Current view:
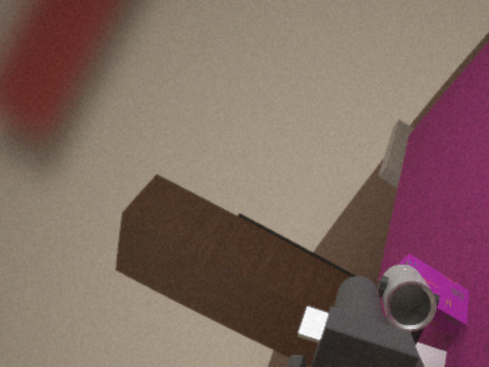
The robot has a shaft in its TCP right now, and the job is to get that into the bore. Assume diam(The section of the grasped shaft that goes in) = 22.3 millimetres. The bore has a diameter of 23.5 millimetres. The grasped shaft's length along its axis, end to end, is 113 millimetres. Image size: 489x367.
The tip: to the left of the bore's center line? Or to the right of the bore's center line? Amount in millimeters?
Left, 26.7 mm
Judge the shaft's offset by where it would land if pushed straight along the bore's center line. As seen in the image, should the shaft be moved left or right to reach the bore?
Right
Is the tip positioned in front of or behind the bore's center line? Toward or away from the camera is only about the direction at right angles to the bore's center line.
In front
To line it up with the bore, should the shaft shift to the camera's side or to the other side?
the other side
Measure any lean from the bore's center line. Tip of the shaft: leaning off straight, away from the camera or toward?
Away
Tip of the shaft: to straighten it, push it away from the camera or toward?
Toward
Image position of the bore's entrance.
(410, 306)
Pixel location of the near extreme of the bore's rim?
(406, 286)
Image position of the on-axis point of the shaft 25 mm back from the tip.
(358, 308)
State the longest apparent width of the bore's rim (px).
42 px
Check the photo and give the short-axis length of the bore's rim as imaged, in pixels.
40 px
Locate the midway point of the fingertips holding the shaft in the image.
(355, 366)
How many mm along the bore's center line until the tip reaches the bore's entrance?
10.8 mm
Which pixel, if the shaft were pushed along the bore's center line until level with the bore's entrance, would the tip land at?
(358, 291)
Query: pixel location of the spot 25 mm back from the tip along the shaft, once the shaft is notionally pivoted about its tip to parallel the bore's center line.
(358, 310)
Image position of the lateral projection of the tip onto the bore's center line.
(413, 312)
